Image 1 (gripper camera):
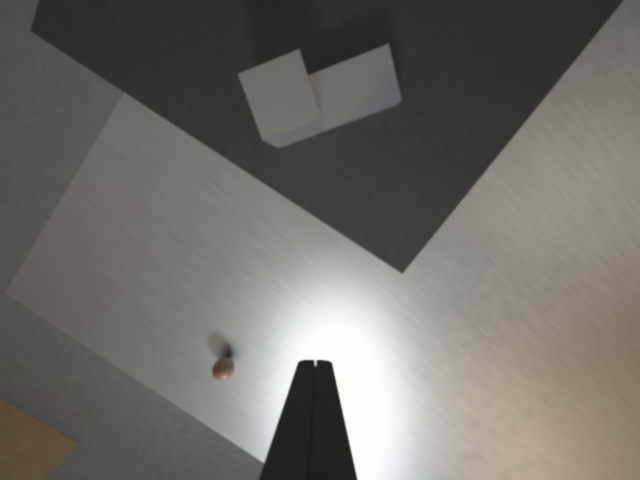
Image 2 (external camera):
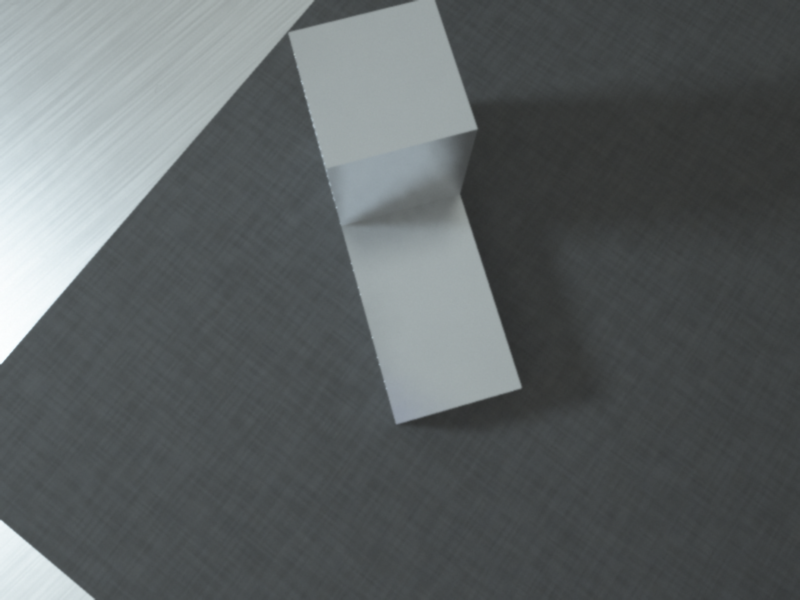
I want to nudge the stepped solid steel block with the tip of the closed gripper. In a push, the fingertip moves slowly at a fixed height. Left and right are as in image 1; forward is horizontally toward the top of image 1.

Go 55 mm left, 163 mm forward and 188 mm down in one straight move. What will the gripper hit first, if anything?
The stepped solid steel block
